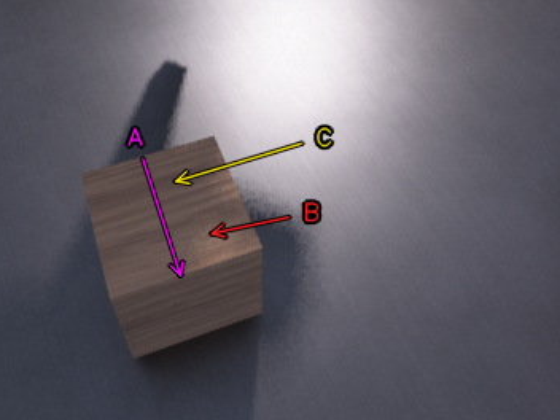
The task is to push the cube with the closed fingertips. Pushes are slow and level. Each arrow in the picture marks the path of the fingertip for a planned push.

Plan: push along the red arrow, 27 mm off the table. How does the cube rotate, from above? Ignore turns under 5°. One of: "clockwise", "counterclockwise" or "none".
none

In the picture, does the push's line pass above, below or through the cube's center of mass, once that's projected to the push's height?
Through it

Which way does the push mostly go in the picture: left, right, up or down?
left
